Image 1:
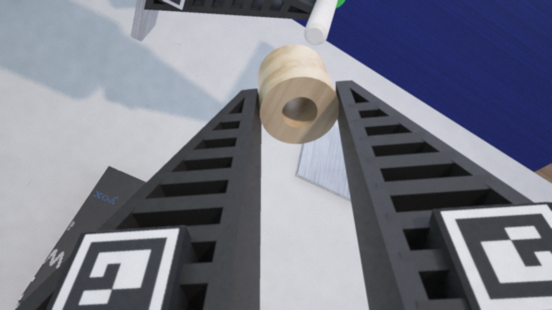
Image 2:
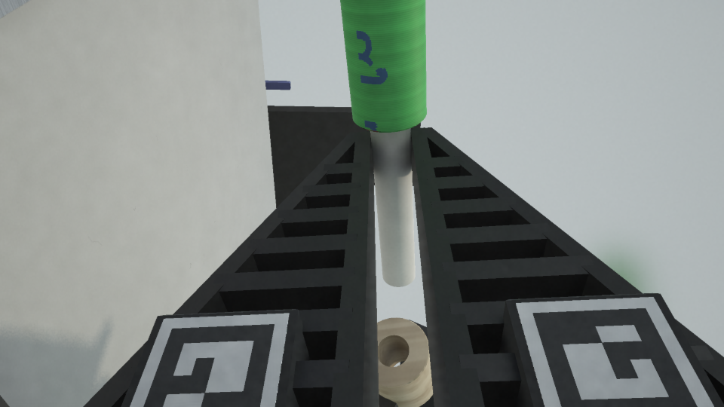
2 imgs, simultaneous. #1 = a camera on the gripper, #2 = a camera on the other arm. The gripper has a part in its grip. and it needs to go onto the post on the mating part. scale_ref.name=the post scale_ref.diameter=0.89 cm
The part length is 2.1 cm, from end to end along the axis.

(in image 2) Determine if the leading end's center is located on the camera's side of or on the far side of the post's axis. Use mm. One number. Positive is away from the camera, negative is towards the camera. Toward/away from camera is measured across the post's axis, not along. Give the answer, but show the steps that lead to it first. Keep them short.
Image 2: leading end at (392, 350), post at (399, 278)
Image 1: leading end at (292, 77), post at (314, 35)
Let g be the gap along the axis, d the offset away from image 2's camera, and s the offset to the right in image 2
s ≈ -3.2 mm
In image 2 it looks 21.4 mm out along the axis: 0.71 g - 0.7 d - 0.01 s = 21.4
In image 1 it looks -2.6 mm across the axis (right is positive): 0.98 d + 0.2 s = -2.6
Solving: g = 28.1 mm, d = -2.0 mm
Answer: -2.0
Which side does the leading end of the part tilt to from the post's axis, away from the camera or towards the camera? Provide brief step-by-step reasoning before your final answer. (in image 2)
Leading end at (392, 350)
20 mm back along its center line: (404, 374)
If it were straight, that would be at (395, 389)
The difference has a component of 13.0 px away from the camera
At about 2.67 px/mm, that's 13.0 / 2.67 = 4.9 mm
Its rear end leans asin(4.9 / 20) = 14° that way, so its leading end points towards the camera
Answer: Towards
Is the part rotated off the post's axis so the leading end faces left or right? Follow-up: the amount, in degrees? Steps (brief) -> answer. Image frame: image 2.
Leading end at (392, 350)
20 mm back along its center line: (404, 374)
If it were straight, that would be at (395, 389)
The difference has a component of 9.7 px right
At about 3.03 px/mm, that's 9.7 / 3.03 = 3.2 mm
Its rear end leans asin(3.2 / 20) = 9° that way, so its leading end points left
Answer: Left, 9°
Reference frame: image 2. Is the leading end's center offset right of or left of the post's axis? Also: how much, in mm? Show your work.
Leading end at (392, 350), post at (399, 278)
Gap along the axis ≈ 28.0 mm
Pushed straight on, it lands at (387, 284)
Its miss has a component of 11.7 px left
Scale that way ≈ 3.68 px/mm
Offset = 11.7 / 3.68 = 3.2 mm
Answer: Left, 3.2 mm
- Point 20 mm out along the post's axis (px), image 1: (306, 60)
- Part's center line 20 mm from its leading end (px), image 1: (299, 111)
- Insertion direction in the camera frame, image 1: [0.22, -0.65, 0.73]
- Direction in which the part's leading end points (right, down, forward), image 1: [-0.07, -0.63, 0.77]
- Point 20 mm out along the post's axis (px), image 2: (401, 327)
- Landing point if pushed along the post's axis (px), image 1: (306, 40)
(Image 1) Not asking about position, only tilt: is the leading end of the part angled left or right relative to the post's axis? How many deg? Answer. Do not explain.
Left, 16°
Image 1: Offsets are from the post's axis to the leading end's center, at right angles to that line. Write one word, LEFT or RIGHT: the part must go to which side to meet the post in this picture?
RIGHT
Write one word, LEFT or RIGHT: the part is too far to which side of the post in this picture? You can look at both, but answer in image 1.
LEFT
